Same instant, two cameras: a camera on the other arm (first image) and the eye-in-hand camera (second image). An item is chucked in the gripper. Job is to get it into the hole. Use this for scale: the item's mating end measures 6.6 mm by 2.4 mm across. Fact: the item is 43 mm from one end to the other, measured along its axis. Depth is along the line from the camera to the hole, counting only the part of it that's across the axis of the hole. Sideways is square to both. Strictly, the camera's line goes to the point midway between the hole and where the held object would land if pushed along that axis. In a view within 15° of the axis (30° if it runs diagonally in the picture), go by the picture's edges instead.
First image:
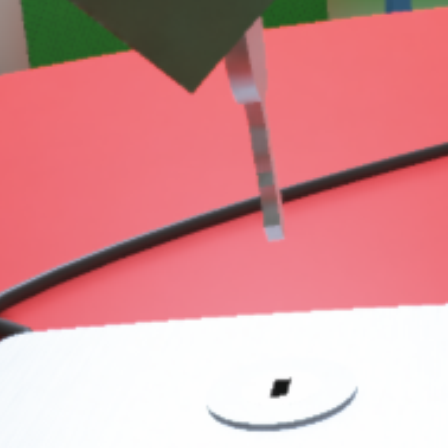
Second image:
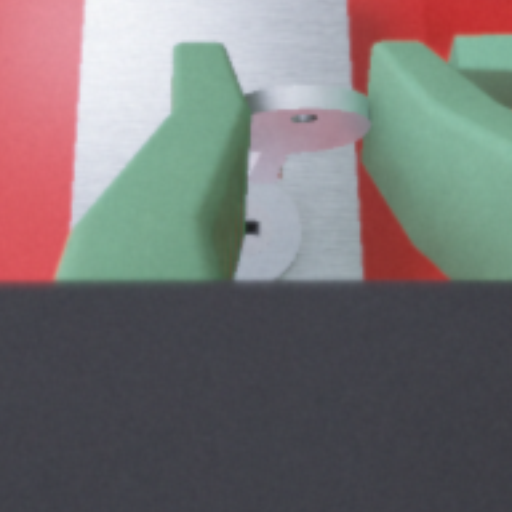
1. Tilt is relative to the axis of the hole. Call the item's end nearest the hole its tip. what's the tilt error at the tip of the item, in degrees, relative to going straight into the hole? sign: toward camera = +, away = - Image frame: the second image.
-3.0°
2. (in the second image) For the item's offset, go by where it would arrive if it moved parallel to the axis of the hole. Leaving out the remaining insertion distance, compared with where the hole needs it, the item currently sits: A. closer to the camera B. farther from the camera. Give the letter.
B
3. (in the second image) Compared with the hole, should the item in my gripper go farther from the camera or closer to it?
It should go closer to the camera.
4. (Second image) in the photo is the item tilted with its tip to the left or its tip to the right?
left
